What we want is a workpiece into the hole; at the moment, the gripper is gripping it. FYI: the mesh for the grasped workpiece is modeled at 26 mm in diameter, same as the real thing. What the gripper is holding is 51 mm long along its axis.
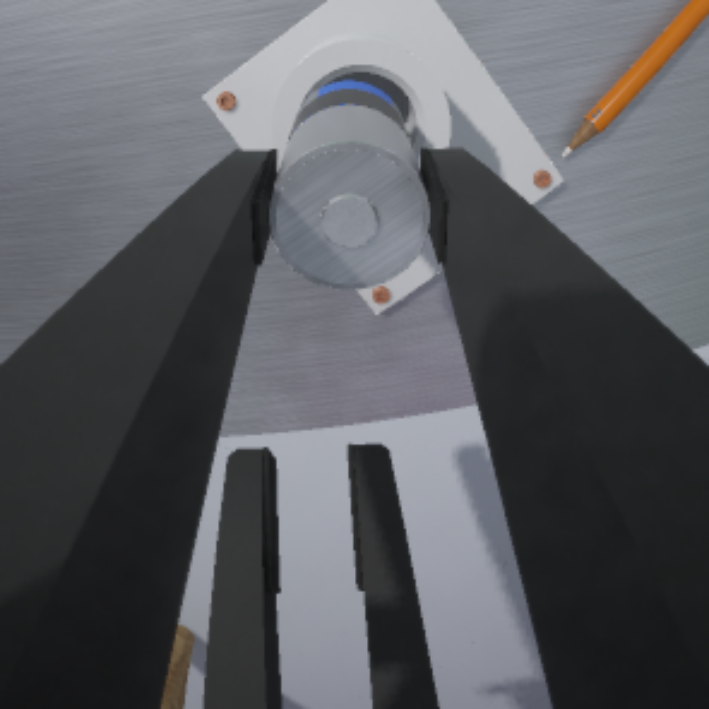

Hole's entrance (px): (361, 129)
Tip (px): (348, 136)
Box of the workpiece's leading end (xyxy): [292, 80, 405, 189]
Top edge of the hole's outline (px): (361, 72)

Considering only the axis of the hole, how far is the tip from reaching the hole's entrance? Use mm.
Hard to tell when looking along the axis: about 5 to 22 mm. A look from the side would help.
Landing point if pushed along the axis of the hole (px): (349, 129)

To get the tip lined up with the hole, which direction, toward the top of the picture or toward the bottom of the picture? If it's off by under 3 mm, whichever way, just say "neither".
neither

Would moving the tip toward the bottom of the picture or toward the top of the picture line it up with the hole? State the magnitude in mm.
0.1 mm up

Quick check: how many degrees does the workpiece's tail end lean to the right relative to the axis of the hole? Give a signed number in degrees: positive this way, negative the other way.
0

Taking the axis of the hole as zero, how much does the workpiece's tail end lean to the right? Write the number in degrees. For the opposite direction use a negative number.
0

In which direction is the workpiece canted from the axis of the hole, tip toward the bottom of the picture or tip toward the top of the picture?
Up
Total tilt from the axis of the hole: 4 degrees
